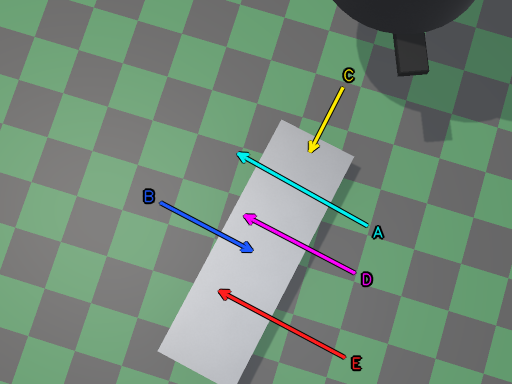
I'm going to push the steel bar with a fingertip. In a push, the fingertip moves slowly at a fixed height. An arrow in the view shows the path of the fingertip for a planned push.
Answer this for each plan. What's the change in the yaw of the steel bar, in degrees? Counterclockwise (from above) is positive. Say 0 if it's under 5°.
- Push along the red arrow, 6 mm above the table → -30
